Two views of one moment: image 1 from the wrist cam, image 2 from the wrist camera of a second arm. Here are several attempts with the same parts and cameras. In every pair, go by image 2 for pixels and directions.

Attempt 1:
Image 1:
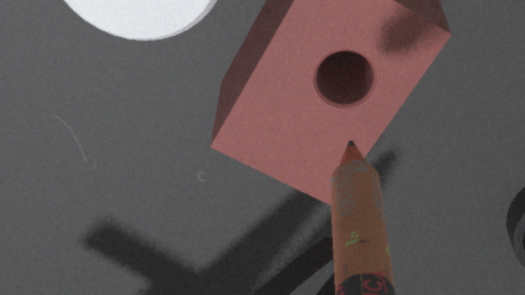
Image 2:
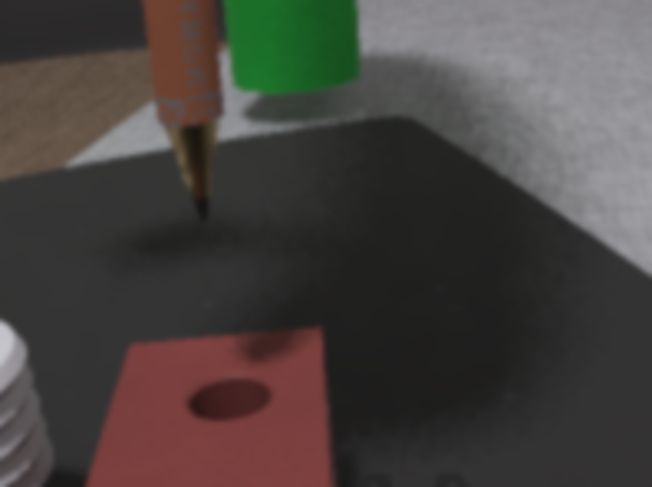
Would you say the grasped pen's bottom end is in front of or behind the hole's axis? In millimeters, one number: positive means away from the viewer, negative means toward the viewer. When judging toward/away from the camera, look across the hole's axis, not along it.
0.0
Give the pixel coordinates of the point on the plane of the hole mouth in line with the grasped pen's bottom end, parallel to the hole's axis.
[229, 395]

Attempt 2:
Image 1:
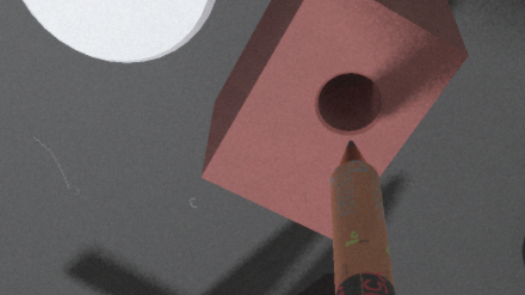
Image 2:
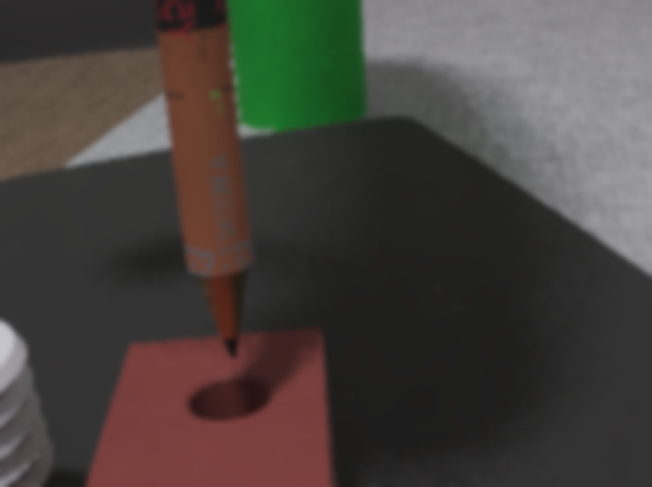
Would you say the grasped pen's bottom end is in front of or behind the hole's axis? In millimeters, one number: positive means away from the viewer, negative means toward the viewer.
-4.2
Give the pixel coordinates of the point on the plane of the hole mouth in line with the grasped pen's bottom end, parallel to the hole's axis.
[240, 406]

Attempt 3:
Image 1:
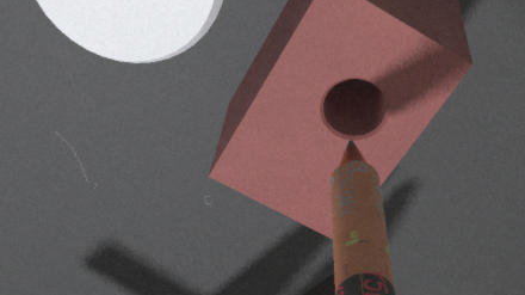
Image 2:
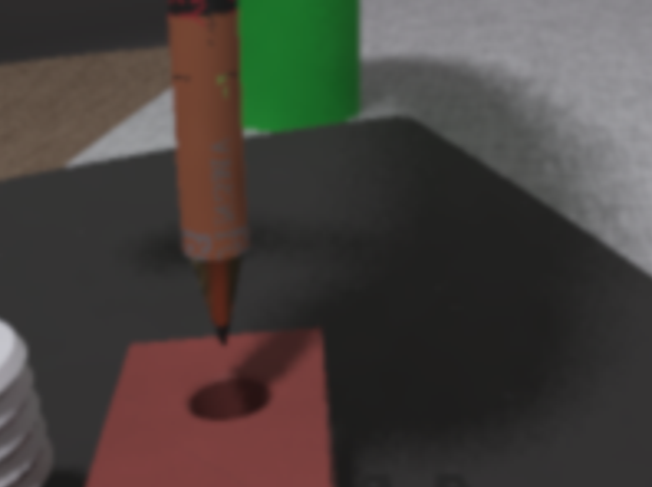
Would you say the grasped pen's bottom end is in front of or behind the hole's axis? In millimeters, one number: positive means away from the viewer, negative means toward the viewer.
-2.4
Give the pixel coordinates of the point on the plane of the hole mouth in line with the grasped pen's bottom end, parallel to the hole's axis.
[232, 402]

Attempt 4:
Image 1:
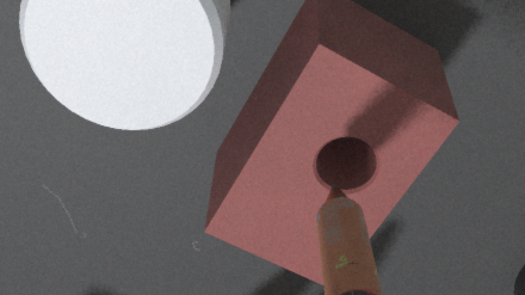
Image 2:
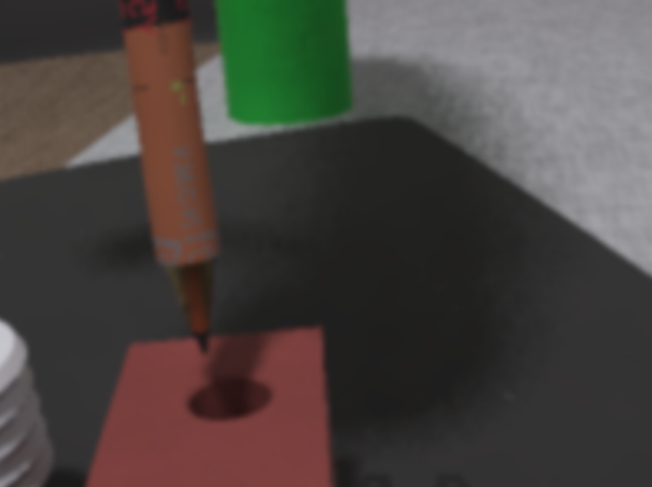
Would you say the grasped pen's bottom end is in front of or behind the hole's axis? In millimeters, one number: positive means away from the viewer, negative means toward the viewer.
-1.1
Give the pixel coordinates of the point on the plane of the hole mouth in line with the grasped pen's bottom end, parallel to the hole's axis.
[212, 401]
